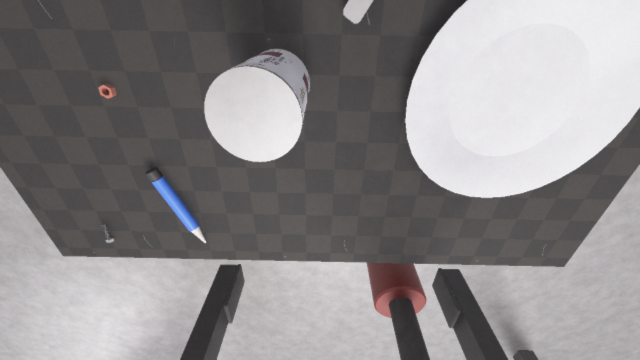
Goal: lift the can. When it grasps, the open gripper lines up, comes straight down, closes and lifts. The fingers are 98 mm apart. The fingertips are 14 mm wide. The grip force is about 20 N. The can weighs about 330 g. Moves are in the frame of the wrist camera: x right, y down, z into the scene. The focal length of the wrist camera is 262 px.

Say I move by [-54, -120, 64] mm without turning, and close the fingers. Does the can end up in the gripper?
Yes.

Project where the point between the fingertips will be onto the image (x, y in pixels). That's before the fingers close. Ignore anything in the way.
[260, 85]

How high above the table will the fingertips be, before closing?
90 mm
